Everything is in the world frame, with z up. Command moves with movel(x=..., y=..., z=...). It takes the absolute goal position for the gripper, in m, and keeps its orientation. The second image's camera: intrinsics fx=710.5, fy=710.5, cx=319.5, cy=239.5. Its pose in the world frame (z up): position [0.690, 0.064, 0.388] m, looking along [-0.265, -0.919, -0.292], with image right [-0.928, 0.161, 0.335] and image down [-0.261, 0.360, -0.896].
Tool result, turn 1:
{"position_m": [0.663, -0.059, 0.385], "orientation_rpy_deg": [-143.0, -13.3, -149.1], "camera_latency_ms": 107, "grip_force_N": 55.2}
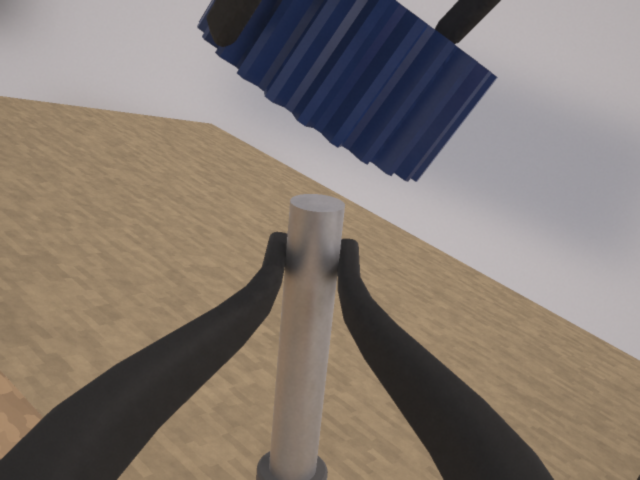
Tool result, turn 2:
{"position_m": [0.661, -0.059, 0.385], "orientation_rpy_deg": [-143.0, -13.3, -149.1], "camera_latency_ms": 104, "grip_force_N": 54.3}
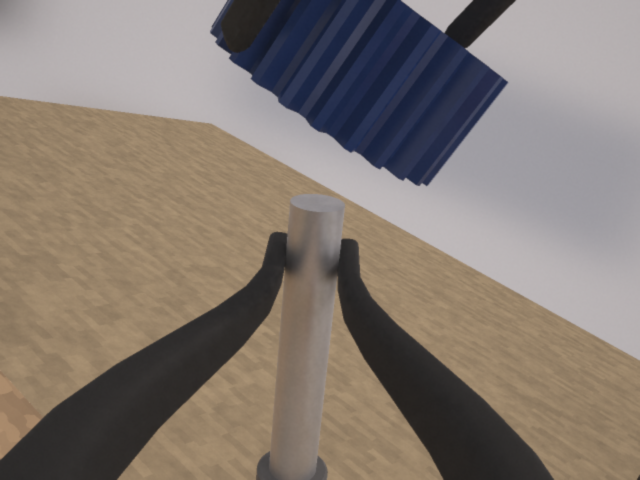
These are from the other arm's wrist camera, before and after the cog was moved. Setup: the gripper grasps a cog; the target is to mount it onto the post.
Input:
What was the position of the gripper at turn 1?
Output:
[0.663, -0.059, 0.385]

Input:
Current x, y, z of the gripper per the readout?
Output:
[0.661, -0.059, 0.385]

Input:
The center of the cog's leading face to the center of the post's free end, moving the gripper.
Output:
movel(x=0.655, y=-0.063, z=0.366)

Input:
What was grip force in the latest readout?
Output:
54.3 N
